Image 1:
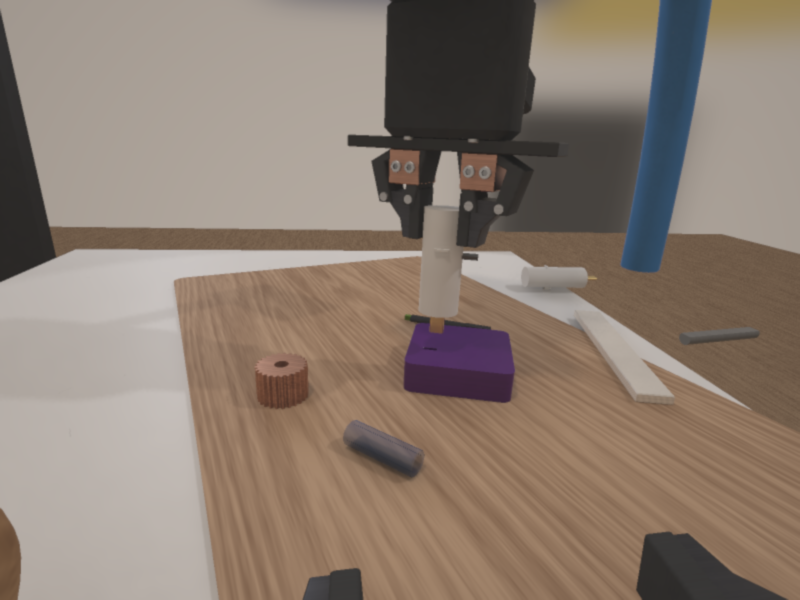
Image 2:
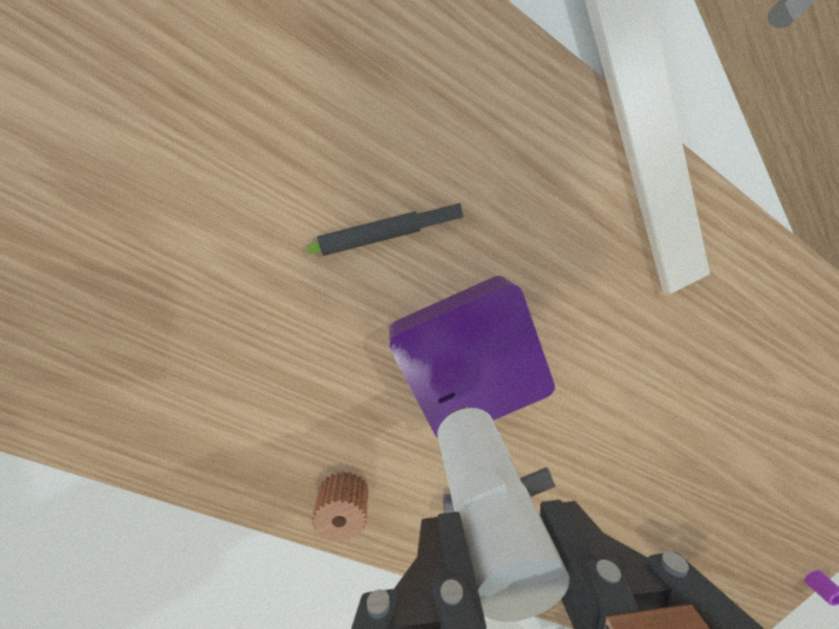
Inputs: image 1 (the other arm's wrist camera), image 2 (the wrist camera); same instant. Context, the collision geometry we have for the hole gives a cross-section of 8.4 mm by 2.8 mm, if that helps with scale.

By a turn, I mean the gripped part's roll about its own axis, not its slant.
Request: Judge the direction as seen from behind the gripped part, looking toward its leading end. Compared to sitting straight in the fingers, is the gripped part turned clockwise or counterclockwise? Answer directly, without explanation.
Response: Counterclockwise
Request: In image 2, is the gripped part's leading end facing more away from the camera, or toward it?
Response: Away
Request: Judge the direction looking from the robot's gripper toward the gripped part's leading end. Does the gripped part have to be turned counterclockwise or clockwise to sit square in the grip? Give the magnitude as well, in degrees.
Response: 21° clockwise
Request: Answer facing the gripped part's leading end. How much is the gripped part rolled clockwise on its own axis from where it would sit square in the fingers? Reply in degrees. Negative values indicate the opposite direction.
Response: 21
